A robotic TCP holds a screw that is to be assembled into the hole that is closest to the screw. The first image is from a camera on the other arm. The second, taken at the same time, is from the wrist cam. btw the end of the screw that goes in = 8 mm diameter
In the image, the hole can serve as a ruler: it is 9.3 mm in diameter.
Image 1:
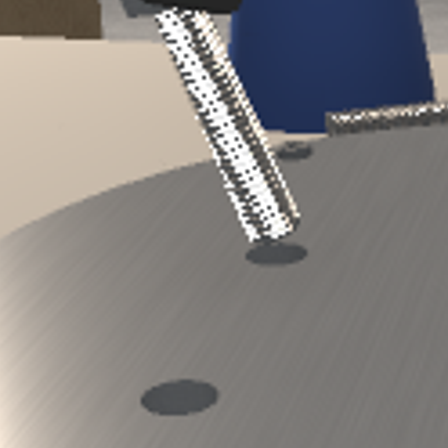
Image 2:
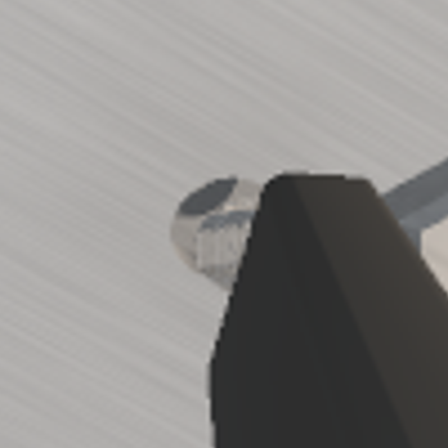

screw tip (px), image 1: (275, 230)
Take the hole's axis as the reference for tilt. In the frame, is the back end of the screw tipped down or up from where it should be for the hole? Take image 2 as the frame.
up
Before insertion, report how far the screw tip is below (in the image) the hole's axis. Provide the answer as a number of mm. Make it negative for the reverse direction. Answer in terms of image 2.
0.2
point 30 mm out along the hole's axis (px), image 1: (263, 55)
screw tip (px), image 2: (241, 246)
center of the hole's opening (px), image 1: (276, 254)
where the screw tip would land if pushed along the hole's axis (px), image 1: (277, 253)
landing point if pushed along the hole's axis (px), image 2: (231, 231)
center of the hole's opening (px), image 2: (226, 229)
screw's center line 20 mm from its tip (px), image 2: (330, 262)
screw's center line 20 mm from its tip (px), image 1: (223, 110)
